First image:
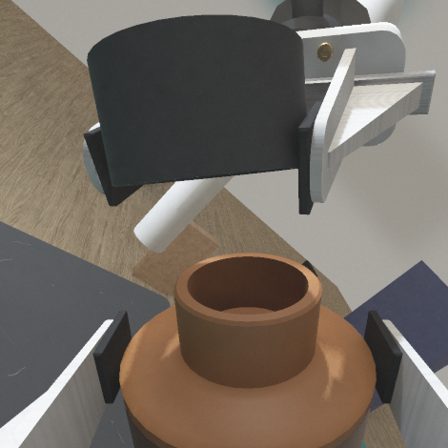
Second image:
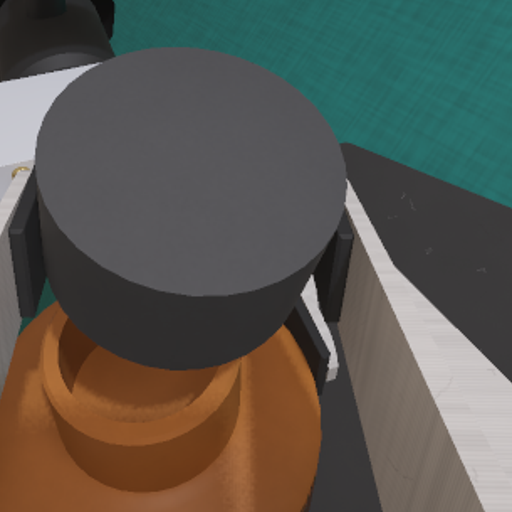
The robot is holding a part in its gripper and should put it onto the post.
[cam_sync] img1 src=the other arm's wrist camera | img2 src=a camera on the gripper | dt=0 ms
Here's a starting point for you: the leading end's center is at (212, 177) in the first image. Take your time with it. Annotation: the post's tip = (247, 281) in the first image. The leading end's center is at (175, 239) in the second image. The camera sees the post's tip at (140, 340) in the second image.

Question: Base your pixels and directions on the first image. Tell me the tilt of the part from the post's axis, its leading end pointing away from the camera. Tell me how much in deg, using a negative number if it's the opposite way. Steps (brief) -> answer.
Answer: If it were straight, the part would be seen about 78° from end-on
It's seen about 91° from end-on
Its back end leans 91 - 78 = 13° farther from the camera, so its leading end points closer to the camera
=> -13

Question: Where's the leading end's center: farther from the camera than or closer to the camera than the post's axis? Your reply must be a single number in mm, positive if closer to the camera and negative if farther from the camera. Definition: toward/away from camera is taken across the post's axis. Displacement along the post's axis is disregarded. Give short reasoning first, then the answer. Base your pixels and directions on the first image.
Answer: The first image: leading end at (212, 177), post at (247, 281)
The second image: leading end at (175, 239), post at (140, 340)
Let g be the gap along the axis, d the offset away from the first image's camera, and s the offset to the right in the first image
s ≈ -7.7 mm
In the first image it looks 22.9 mm out along the axis: 0.88 g + 0.47 d + 0.02 s = 22.9
In the second image it looks 14.2 mm out along the axis: 0.55 g - 0.82 d - 0.14 s = 14.2
Solving: g = 25.6 mm, d = 1.2 mm
=> -1.2

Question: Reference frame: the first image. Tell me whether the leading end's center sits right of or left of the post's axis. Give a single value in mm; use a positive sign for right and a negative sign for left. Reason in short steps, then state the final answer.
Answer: Leading end at (212, 177), post at (247, 281)
Gap along the axis ≈ 25.5 mm
Pushed straight on, it lands at (217, 279)
Its miss has a component of 30.6 px left
Scale that way ≈ 3.95 px/mm
Offset = 30.6 / 3.95 = 7.7 mm
=> -7.7

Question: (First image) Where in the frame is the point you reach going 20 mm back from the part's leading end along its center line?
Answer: (199, 74)

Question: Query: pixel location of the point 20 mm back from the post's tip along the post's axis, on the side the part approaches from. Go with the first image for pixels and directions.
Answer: (247, 203)

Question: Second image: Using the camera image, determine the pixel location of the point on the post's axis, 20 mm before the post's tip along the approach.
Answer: (130, 270)

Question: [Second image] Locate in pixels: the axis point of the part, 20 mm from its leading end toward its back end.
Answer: (191, 162)

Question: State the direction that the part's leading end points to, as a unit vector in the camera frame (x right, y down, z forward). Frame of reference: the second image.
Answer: [-0.11, 0.67, 0.73]

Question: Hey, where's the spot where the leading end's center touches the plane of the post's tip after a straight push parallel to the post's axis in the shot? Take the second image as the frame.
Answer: (182, 332)

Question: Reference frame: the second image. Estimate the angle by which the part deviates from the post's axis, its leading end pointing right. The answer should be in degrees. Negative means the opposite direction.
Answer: -8
